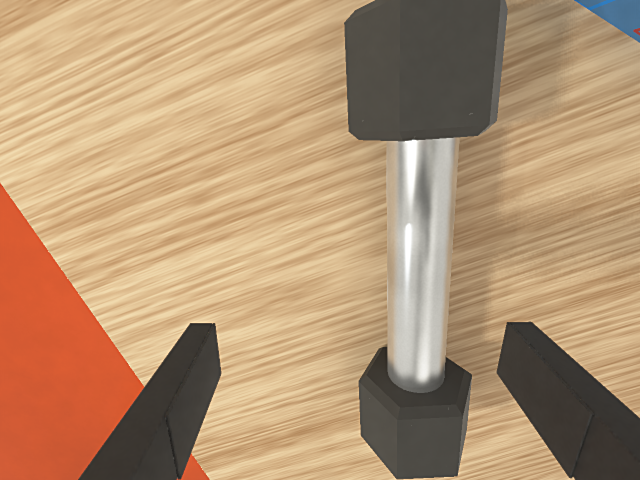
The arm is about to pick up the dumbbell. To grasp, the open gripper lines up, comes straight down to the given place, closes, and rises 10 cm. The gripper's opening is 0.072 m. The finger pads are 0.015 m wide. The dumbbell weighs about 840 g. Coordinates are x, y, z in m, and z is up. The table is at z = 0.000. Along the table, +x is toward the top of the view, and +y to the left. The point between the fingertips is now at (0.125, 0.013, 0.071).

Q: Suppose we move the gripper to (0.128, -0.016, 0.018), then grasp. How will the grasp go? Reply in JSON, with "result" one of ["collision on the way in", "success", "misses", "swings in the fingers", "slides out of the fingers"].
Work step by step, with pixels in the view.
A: Open fingertips: (326, 257) and (507, 256)
Their height above the table: 0.018 m
Way in: clear.
The fingers overlap it by 0.016 m from their tips.
Width at the pads: 0.024 m
Once gripped, the pads press on it head-on.
Weight: about 840 g
Center of mass: (418, 268), 0.003 m horizontally from the middle of where it's gripped
The pads can hold that.
Answer: {"result": "success"}

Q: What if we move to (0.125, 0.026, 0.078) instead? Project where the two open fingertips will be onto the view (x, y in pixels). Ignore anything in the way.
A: (152, 367) and (457, 366)

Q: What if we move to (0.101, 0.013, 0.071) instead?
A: (227, 420) and (485, 419)

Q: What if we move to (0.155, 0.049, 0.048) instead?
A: (105, 210) and (353, 209)
